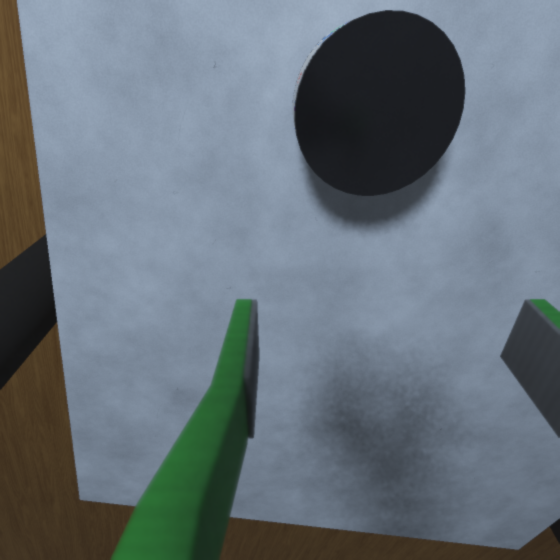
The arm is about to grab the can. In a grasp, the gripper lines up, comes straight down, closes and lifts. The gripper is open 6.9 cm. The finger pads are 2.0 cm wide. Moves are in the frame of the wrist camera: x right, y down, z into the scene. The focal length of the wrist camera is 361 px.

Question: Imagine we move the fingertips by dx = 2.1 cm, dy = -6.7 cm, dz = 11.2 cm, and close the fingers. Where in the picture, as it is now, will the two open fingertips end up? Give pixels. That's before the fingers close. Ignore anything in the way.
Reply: [306, 188] and [424, 188]

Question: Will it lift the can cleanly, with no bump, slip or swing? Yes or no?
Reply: No
